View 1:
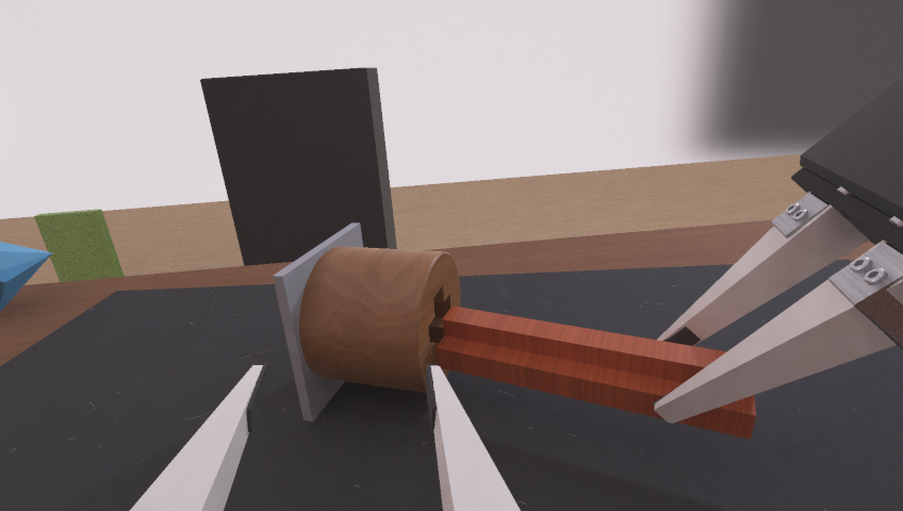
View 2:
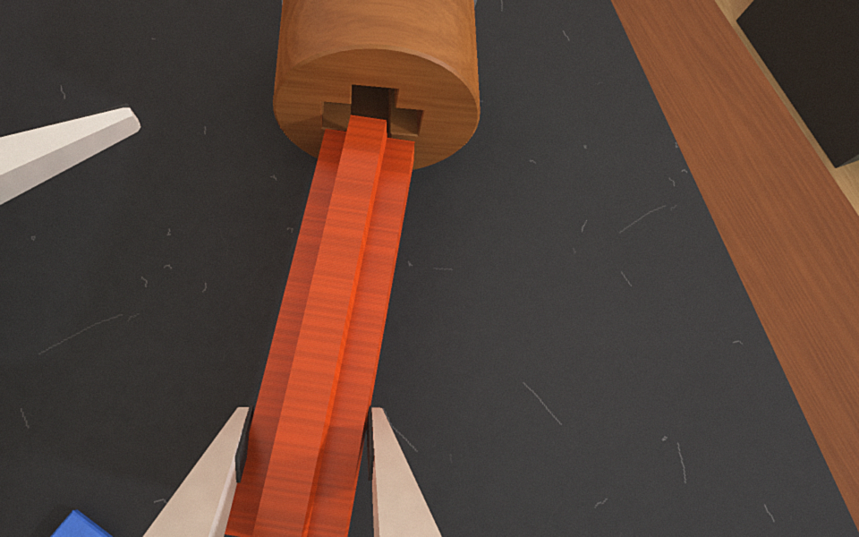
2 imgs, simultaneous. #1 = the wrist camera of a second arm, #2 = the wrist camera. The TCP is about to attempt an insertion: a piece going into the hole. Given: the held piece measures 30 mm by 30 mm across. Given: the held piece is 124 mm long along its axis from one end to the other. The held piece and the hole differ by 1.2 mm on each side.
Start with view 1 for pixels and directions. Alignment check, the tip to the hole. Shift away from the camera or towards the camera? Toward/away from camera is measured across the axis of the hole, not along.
Towards
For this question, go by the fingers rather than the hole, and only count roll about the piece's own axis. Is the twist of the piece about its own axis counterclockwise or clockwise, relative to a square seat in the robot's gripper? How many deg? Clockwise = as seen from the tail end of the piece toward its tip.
6 degrees counterclockwise
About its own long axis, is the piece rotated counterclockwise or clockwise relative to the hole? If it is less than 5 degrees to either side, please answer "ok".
Counterclockwise
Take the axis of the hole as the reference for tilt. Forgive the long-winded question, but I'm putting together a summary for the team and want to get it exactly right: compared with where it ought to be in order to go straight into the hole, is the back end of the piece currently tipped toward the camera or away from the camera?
Toward
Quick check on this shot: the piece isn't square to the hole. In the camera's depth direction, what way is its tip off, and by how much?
Away from the camera, 8°
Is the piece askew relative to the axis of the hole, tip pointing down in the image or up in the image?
Up
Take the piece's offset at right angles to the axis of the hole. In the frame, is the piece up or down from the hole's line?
It's down from the line in the frame.
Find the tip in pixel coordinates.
(450, 338)
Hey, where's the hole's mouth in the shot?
(440, 322)
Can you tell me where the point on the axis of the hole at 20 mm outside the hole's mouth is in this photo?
(481, 326)
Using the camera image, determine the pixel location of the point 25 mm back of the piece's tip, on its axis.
(499, 347)
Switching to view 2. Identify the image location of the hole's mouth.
(371, 119)
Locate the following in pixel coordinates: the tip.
(370, 145)
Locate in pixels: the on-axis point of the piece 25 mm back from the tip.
(357, 209)
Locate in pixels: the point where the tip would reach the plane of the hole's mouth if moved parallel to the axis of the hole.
(371, 134)
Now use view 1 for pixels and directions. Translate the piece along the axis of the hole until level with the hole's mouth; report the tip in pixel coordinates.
(442, 337)
